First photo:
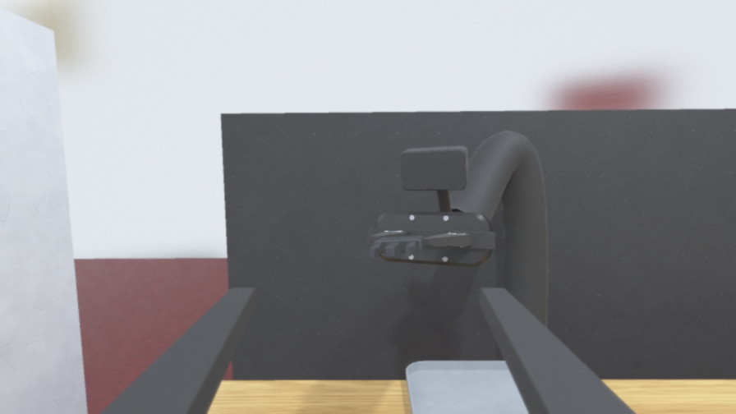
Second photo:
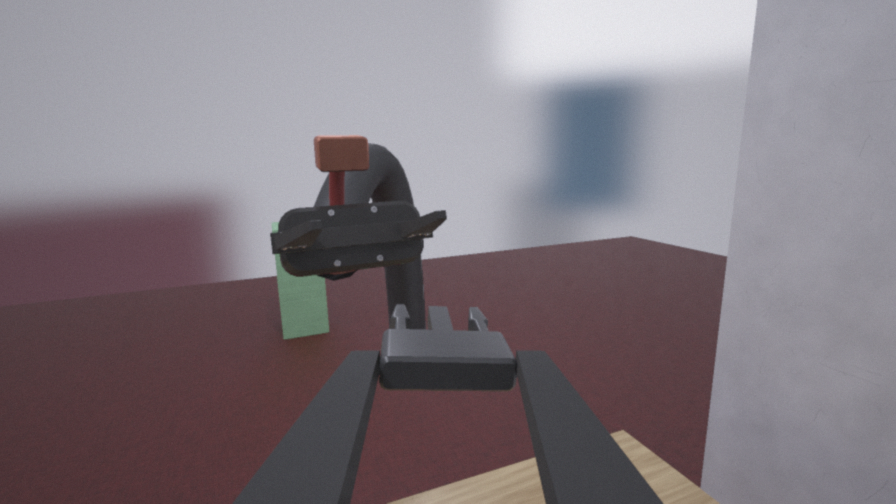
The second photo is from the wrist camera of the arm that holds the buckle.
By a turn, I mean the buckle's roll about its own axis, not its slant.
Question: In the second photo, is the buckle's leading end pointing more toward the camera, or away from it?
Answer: Away

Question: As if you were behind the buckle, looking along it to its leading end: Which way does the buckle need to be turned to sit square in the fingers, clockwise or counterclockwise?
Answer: Counterclockwise

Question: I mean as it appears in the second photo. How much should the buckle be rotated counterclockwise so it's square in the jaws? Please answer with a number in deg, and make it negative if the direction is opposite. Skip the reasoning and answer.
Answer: 4.3

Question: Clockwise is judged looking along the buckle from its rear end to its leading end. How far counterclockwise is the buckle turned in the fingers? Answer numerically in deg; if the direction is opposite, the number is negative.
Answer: -4.3

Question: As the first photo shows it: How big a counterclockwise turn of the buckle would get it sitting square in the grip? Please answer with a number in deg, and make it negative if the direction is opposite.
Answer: -4.3
